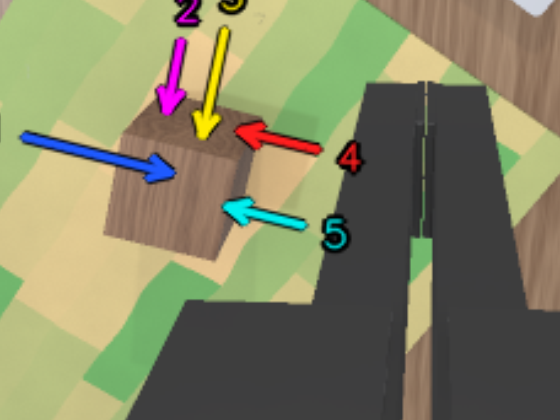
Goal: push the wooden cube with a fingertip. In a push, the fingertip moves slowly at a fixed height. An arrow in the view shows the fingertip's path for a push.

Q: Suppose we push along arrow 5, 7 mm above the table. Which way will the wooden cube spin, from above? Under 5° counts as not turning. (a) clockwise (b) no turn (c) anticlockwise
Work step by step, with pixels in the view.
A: The push goes from (302, 225) to (227, 206).
In the view, it goes mostly left.
The center of mass is at (187, 172). Projected to the push's height, it's at (197, 158).
The push's line passes below the center of mass.
Pushing left, below the center of mass, turns it clockwise.
Answer: a
